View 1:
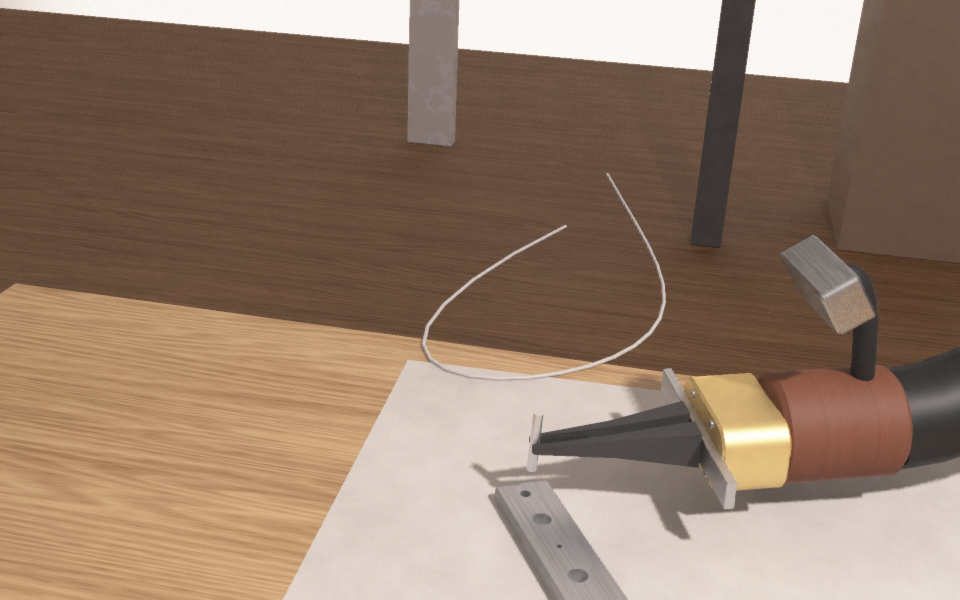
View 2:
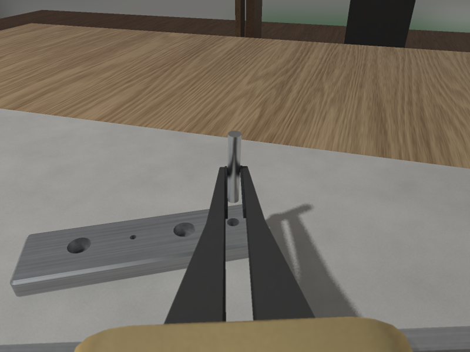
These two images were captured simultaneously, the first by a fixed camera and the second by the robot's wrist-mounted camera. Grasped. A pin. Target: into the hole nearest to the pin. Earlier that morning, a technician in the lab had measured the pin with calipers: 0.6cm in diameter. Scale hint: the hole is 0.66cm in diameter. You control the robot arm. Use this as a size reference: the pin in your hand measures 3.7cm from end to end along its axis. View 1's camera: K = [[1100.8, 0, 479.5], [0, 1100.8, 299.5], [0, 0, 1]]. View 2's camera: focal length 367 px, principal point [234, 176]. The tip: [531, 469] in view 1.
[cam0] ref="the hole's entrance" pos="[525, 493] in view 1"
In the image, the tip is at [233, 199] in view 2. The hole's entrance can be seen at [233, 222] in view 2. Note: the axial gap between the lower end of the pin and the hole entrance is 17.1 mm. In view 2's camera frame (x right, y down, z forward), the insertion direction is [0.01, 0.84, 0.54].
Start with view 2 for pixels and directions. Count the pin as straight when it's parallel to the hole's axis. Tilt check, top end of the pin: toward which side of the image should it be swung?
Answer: Left
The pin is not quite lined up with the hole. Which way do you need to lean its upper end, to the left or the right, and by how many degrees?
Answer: To the left, 2°
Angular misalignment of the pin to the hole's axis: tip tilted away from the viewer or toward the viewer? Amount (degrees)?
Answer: away, 3°
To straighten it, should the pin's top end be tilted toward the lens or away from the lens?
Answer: Away from the lens, 3 degrees.
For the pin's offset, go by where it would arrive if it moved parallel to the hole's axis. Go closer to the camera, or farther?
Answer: Farther.
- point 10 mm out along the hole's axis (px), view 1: [526, 479]
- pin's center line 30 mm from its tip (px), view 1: [537, 424]
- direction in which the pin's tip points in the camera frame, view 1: [-0.09, 0.92, 0.38]
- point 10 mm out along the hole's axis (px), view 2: [232, 207]
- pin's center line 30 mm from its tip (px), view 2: [234, 148]
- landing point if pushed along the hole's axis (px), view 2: [233, 225]
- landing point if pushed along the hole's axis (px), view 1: [529, 493]
